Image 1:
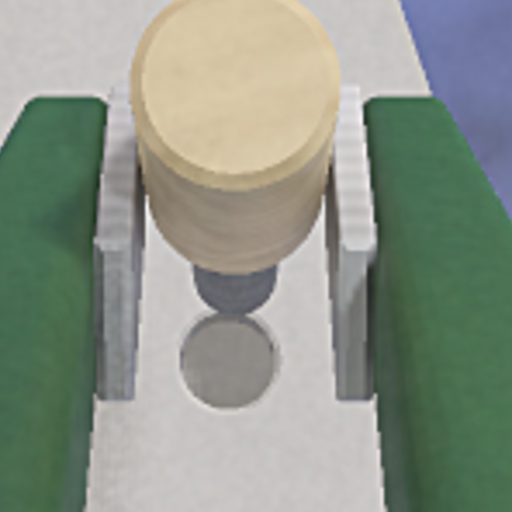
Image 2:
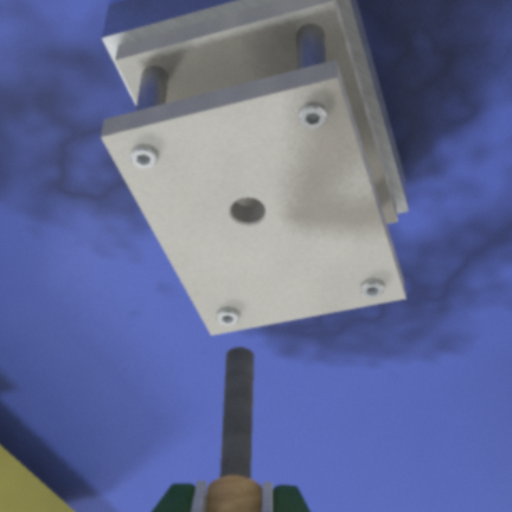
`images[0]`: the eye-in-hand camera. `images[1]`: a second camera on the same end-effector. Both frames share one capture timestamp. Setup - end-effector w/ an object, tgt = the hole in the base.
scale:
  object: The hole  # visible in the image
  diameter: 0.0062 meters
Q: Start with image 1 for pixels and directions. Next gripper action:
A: It's lined up and straight, so slide it straight in.
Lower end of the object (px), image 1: (235, 274)
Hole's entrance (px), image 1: (227, 359)
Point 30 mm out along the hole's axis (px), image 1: (226, 285)
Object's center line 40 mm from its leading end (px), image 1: (235, 101)
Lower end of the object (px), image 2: (240, 354)
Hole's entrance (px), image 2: (248, 211)
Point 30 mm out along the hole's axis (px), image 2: (243, 344)
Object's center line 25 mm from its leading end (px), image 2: (234, 496)
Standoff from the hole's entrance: 31.7 mm
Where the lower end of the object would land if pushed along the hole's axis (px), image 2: (245, 213)
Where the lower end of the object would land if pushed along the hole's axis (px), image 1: (235, 354)
